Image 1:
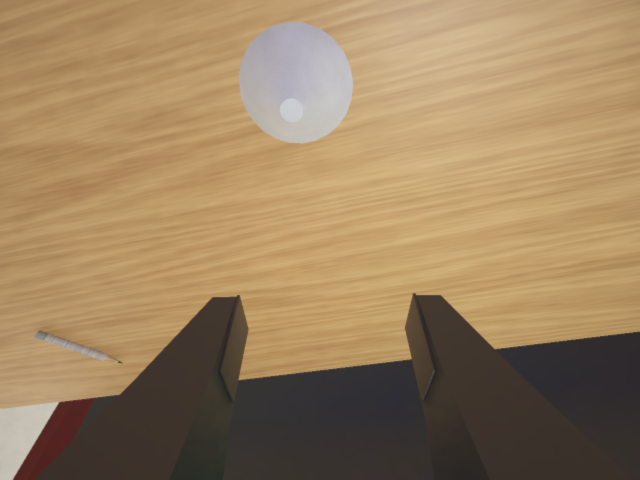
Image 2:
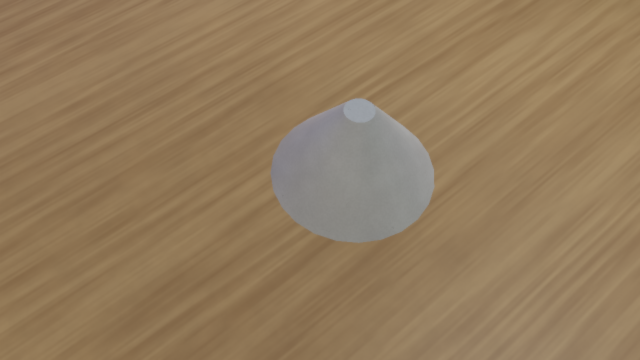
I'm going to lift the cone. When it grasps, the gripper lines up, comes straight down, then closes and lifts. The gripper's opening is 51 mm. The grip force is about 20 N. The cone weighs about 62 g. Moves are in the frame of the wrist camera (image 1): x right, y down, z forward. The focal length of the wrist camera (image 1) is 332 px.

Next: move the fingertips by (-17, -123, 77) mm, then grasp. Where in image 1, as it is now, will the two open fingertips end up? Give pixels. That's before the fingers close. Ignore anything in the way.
(245, 56) and (338, 54)

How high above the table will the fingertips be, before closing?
25 mm

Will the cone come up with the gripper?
No.

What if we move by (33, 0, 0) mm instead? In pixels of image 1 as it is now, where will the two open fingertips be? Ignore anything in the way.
(351, 312) and (516, 311)

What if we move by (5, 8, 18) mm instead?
(269, 322) and (409, 321)

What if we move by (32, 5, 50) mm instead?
(337, 299) and (448, 298)

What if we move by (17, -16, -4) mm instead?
(298, 262) and (470, 260)

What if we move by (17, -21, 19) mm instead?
(303, 245) and (442, 243)

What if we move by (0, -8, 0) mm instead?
(244, 286) and (408, 284)

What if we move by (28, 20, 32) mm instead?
(330, 342) and (455, 342)

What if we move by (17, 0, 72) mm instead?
(306, 282) and (403, 281)
